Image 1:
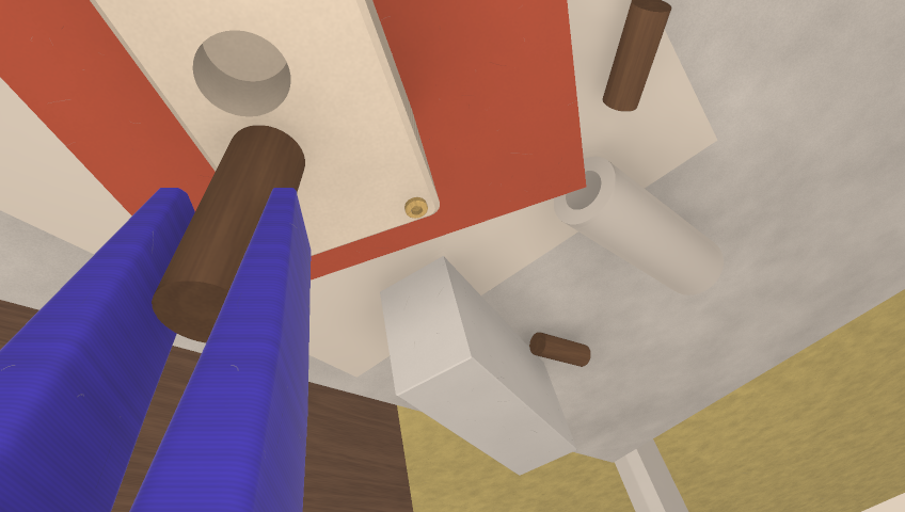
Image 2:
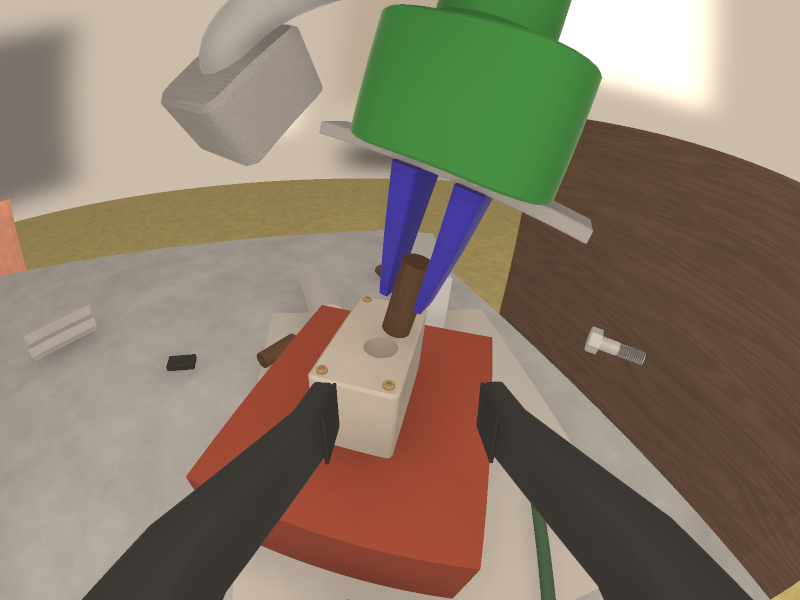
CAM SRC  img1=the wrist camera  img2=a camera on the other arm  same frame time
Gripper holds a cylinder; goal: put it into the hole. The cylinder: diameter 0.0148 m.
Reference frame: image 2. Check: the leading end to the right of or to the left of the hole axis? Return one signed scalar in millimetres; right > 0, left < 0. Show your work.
Leading end at (396, 328), hole at (380, 347)
Gap along the axis ≈ 1.7 mm
Pushed straight in, it lands at (395, 331)
Its miss has a component of 13.6 px right
Scale that way ≈ 2.0 px/mm
Offset = 13.6 / 2.0 = 6.8 mm
=> +6.8
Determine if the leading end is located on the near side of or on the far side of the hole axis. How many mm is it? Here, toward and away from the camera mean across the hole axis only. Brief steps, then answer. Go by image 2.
Image 2: leading end at (396, 328), hole at (380, 347)
Image 1: leading end at (267, 157), hole at (243, 75)
Let g be the gap along the axis, d the offset away from image 2's camera, and s the offset to the right in image 2
s ≈ 6.8 mm
In image 2 it looks 10.4 mm out along the axis: 0.8 g + 0.6 d - 0.01 s = 10.4
In image 1 it looks 6.3 mm across the axis (right is positive): 0.72 d - 0.69 s = 6.3
Solving: g = 1.6 mm, d = 15.3 mm
=> far side, 15.3 mm
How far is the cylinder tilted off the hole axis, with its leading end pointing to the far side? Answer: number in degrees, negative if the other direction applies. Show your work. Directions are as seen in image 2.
If it were straight, the cylinder would be seen about 57° from end-on
It's seen about 52° from end-on
Its tail end leans 57 - 52 = 5° to the near side, so its leading end points to the far side
=> +5
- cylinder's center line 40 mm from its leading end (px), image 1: (205, 312)
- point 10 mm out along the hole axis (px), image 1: (239, 103)
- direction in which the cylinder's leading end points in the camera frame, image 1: [0.00, -0.71, 0.71]
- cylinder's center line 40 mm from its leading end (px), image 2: (418, 262)
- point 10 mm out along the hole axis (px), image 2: (382, 330)
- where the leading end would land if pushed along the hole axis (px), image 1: (267, 152)
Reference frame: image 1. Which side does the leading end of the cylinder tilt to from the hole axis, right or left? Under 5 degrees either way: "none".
right
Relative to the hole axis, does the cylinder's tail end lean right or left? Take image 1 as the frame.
left
